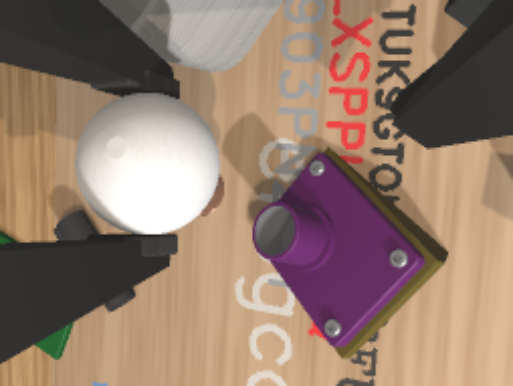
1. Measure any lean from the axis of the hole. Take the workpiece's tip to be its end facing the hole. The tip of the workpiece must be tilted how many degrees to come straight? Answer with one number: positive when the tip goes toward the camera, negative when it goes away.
+25.5°
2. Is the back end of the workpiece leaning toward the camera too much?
Yes
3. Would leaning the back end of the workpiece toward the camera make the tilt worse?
Yes
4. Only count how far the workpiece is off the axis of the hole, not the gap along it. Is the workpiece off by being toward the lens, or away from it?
Toward the lens, 2 mm.
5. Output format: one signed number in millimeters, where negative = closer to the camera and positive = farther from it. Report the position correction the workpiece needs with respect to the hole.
2
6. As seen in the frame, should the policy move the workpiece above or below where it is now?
Below
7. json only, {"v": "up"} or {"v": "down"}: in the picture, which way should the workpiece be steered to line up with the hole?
{"v": "down"}
